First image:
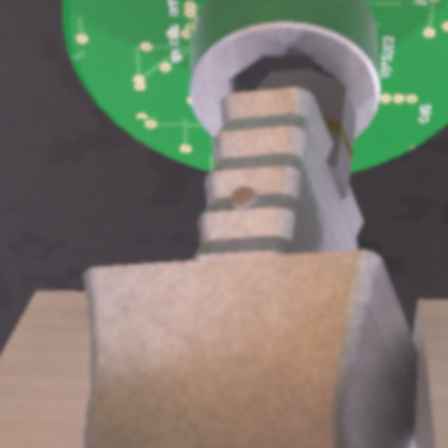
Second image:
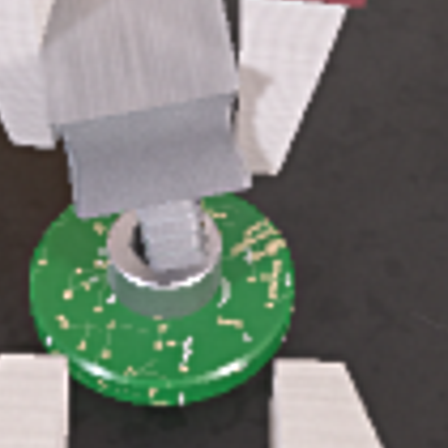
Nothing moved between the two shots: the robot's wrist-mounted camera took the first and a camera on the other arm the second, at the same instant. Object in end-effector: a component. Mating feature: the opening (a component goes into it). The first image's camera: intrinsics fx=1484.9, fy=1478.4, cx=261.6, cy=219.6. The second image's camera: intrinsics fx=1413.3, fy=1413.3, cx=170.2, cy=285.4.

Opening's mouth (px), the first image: (284, 96)
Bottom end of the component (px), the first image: (302, 102)
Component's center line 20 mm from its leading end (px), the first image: (283, 240)
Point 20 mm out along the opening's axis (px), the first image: (283, 222)
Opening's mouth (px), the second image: (164, 241)
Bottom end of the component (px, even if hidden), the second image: (175, 238)
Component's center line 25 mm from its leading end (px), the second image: (158, 161)
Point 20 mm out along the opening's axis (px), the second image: (163, 172)
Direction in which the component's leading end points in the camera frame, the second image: [0.12, 0.53, 0.84]
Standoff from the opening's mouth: 1 mm
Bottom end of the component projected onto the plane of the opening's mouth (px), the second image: (175, 241)
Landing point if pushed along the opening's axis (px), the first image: (302, 96)

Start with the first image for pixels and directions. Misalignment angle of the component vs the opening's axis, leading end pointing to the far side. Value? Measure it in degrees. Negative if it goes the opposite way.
-6

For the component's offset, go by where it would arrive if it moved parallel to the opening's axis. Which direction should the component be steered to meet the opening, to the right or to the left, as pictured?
It should be steered to the left.

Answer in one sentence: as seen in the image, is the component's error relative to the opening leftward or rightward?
Its error is rightward.

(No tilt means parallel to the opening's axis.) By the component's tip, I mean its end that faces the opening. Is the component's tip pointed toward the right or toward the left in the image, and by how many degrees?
Toward the right, 6°

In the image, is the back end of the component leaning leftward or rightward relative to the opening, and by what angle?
Leftward, 6°

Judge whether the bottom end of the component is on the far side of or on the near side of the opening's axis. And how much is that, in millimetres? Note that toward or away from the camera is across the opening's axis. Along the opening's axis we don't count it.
0 mm

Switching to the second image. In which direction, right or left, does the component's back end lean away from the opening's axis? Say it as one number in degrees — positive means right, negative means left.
-7

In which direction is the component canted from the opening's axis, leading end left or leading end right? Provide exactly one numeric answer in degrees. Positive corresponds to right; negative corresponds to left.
7
